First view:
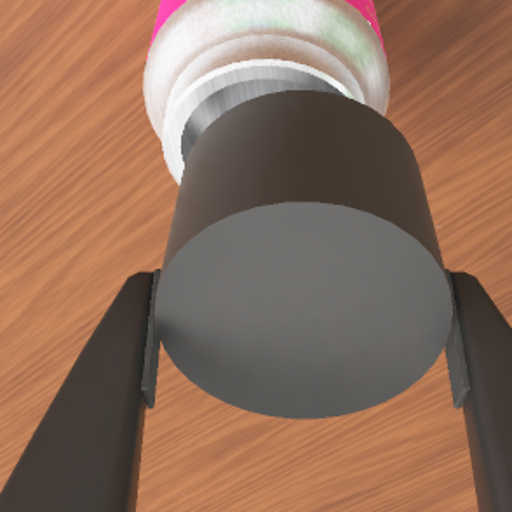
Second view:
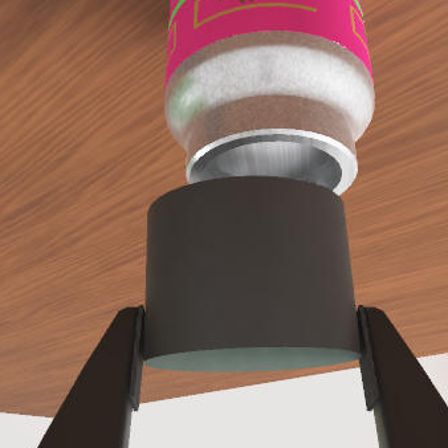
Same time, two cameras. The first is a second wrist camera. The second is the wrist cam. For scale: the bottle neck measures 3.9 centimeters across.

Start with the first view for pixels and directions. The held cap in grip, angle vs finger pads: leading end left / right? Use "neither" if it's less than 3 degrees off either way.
neither
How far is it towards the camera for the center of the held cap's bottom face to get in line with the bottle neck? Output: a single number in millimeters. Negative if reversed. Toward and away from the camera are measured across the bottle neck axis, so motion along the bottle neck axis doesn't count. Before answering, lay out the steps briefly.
The first view: leading end at [300, 193], bottle neck at [266, 150]
The second view: leading end at [245, 214], bottle neck at [271, 179]
Let g be the gap along the axis, d the offset away from the first view's camera, and s the offset to the right in the first view
s ≈ 6.0 mm
In the first view it looks 7.8 mm out along the axis: 0.62 g + 0.78 d - 0.03 s = 7.8
In the second view it looks 7.4 mm out along the axis: 0.87 g - 0.48 d - 0.03 s = 7.4
Solving: g = 10.0 mm, d = 2.3 mm
Answer: 2.3
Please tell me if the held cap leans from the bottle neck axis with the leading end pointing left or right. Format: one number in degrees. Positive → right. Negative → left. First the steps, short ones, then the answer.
Leading end at [300, 193]
30 mm back along its center line: [302, 316]
If it were straight, that would be at [307, 330]
The difference has a component of 5.1 px left
At about 6.9 px/mm, that's 5.1 / 6.9 = 0.7 mm
Its rear end leans asin(0.7 / 30) = 1° that way, so its leading end points right
Answer: 1
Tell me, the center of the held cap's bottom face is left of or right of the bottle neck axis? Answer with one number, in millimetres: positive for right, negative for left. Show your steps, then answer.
Leading end at [300, 193], bottle neck at [266, 150]
Gap along the axis ≈ 9.9 mm
Pushed straight on, it lands at [298, 158]
Its miss has a component of 32.3 px right
Scale that way ≈ 5.34 px/mm
Offset = 32.3 / 5.34 = 6.0 mm
Answer: 6.0
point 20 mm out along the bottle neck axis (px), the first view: [266, 225]
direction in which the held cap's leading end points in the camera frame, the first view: [0.03, -0.51, 0.86]
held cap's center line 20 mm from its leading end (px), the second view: [249, 306]
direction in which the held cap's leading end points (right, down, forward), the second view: [-0.03, -0.92, 0.38]
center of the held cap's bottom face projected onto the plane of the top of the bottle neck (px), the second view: [244, 174]
